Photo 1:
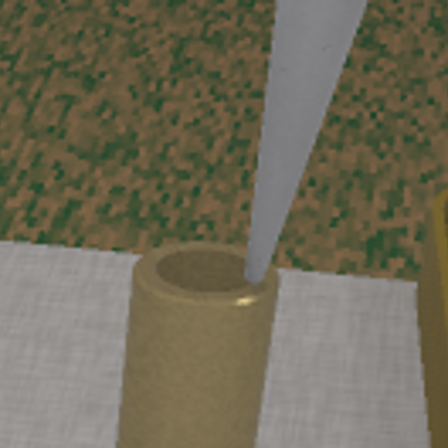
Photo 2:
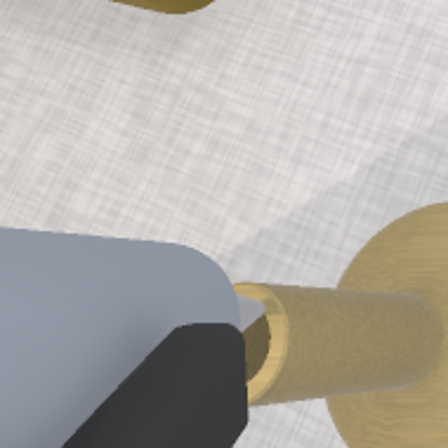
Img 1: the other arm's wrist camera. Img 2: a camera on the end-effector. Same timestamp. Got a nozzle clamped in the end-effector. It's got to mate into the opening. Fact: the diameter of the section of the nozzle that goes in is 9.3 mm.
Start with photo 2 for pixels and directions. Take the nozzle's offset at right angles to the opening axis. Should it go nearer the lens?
No
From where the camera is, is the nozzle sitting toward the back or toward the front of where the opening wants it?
front
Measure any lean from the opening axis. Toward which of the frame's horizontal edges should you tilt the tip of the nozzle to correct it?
Toward the bottom edge
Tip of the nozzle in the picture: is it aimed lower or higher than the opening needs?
higher
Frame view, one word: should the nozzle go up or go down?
down
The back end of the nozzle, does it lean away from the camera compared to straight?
No
